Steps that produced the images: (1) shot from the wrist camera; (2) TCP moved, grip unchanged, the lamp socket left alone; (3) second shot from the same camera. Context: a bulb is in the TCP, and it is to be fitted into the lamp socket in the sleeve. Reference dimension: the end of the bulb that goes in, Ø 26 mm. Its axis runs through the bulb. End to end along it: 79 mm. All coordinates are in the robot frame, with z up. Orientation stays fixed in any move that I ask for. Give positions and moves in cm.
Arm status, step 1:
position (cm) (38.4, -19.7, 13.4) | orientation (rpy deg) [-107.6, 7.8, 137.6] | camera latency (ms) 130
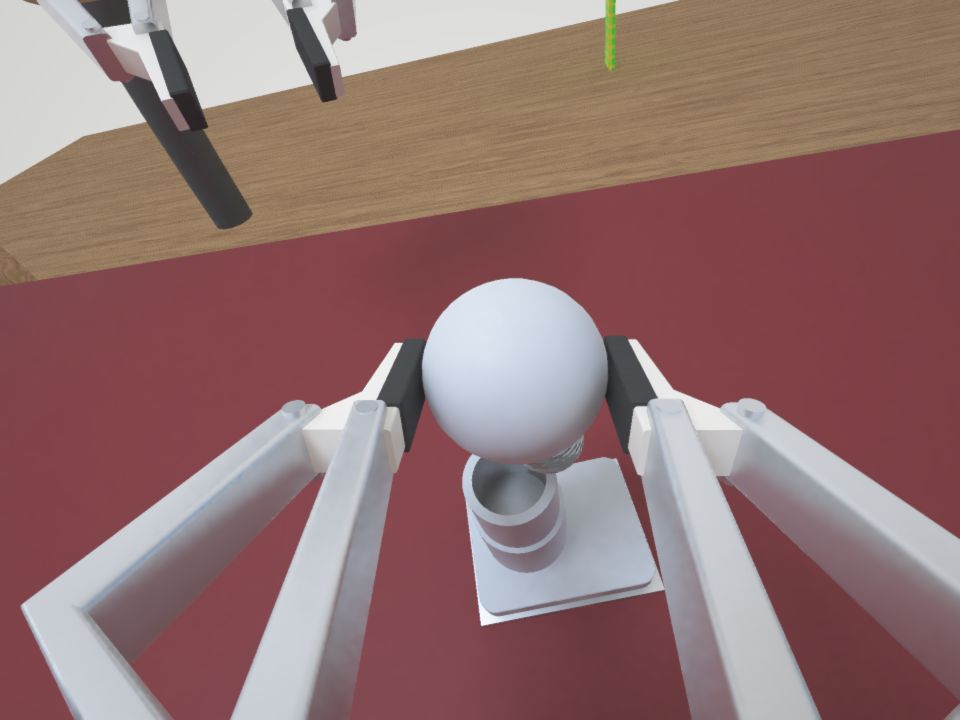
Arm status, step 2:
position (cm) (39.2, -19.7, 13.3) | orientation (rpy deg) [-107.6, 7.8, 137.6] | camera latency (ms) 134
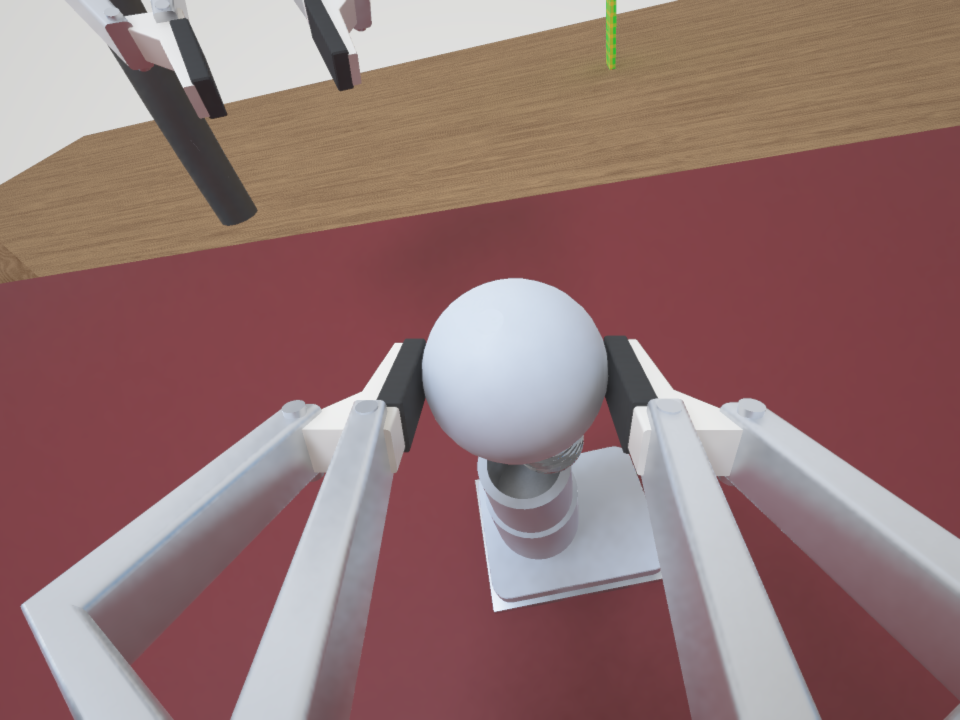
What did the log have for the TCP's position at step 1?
(38.4, -19.7, 13.4)
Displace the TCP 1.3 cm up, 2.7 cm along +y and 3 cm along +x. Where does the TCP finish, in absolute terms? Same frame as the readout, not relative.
(42.2, -17.0, 14.6)
